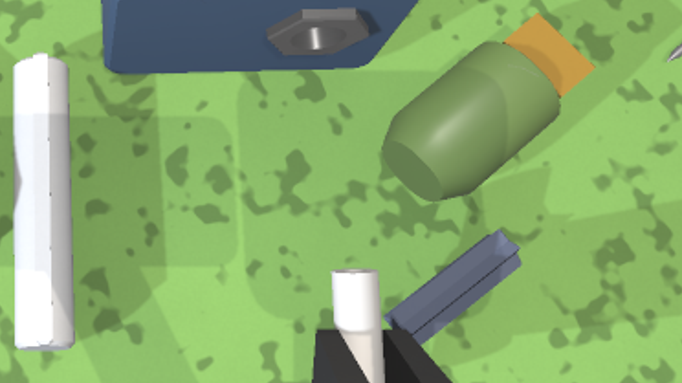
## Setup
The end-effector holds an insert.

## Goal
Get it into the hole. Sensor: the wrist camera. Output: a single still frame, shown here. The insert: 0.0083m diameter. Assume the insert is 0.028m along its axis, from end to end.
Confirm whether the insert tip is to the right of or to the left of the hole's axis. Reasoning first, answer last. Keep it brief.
Tip at (354, 270), hole at (318, 38)
Gap along the axis ≈ 45.3 mm
Pushed straight in, it lands at (326, 44)
Its miss has a component of 6.9 px right
Scale that way ≈ 5.26 px/mm
Offset = 6.9 / 5.26 = 1.3 mm
Answer: right

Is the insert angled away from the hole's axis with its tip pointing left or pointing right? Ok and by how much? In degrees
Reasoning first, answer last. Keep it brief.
Tip at (354, 270)
10 mm back along its center line: (357, 325)
If it were straight, that would be at (361, 326)
The difference has a component of 3.7 px left
At about 5.72 px/mm, that's 3.7 / 5.72 = 0.6 mm
Its tail end leans asin(0.6 / 10) = 3° that way, so its tip points right
Answer: 3° right

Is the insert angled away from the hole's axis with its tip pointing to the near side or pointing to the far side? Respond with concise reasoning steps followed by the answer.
If it were straight, the insert would be seen about 81° from end-on
It's seen about 96° from end-on
Its tail end leans 96 - 81 = 15° to the far side, so its tip points to the near side
Answer: near side
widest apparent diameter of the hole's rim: 56 px
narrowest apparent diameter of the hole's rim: 21 px
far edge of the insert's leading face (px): (354, 268)
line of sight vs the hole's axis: 67°
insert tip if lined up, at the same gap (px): (346, 268)
